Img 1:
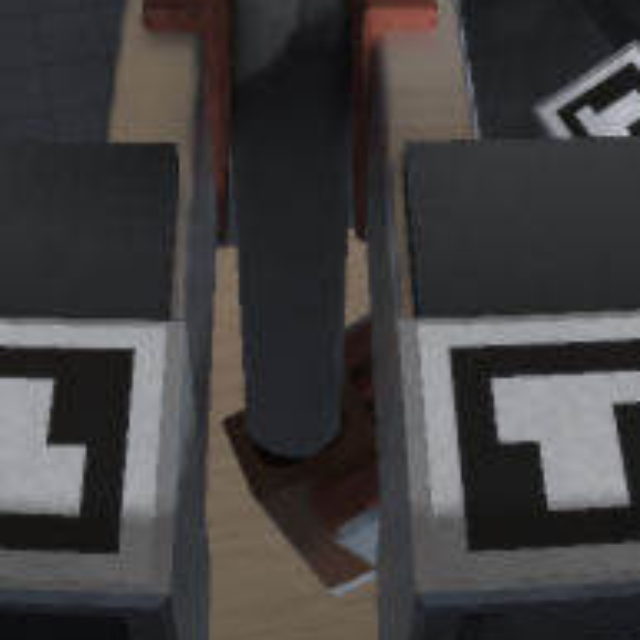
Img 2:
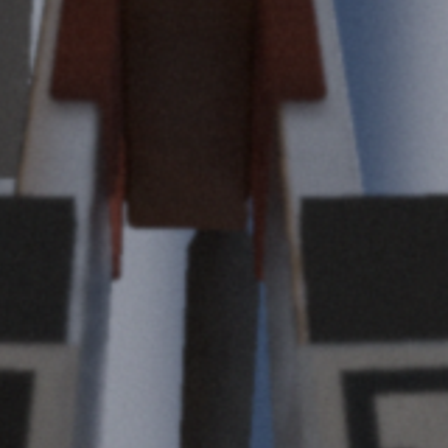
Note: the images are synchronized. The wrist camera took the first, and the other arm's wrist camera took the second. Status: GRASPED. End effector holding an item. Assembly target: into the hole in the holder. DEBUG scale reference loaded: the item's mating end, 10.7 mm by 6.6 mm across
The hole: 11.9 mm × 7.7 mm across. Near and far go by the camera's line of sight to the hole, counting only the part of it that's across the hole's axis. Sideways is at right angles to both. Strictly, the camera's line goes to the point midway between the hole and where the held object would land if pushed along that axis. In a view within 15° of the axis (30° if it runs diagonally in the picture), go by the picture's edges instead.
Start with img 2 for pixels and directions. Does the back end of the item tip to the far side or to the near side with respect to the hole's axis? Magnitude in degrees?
near side, 17°

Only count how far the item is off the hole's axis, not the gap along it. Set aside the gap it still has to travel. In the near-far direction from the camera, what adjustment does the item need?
Move it nearer the camera.

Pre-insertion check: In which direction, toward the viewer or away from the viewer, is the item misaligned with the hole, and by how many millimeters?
Away from the viewer, 0.8 mm

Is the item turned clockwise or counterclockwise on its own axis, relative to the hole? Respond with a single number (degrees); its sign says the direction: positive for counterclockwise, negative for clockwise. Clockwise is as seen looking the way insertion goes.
-26

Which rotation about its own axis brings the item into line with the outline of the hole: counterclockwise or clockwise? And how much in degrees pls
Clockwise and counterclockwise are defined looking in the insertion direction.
counterclockwise, 26°

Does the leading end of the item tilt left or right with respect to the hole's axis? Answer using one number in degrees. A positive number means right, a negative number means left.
+2

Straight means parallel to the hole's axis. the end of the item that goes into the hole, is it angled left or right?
right

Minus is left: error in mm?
4.1 mm

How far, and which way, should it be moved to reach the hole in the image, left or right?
4.1 mm left
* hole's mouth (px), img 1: (299, 431)
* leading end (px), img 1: (293, 441)
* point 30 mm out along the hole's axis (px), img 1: (225, 314)
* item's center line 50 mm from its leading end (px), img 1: (291, 139)
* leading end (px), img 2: (225, 223)
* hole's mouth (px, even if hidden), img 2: (187, 182)
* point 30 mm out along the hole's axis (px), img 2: (187, 380)
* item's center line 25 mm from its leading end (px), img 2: (215, 418)
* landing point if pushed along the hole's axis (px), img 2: (226, 177)
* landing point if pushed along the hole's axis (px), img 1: (306, 461)
